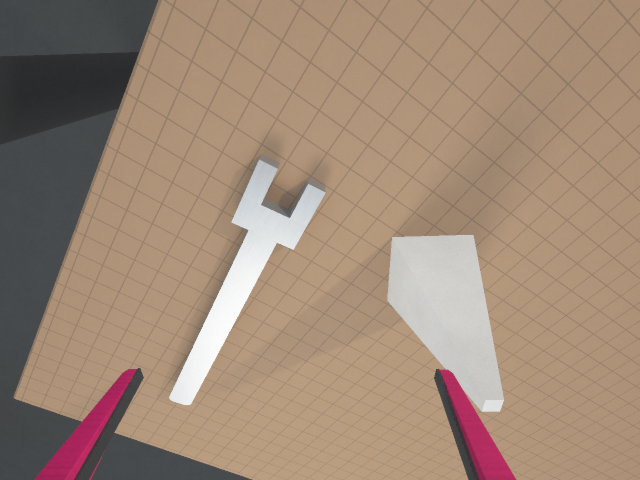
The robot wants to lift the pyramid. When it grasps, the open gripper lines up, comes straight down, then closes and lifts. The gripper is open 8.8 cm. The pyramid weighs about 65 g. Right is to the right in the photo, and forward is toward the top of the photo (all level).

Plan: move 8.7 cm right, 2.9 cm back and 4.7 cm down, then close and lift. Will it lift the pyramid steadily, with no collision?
Yes.

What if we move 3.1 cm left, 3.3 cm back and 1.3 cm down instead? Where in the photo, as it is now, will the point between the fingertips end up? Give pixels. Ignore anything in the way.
(213, 403)

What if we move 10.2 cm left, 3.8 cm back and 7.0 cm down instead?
(112, 311)
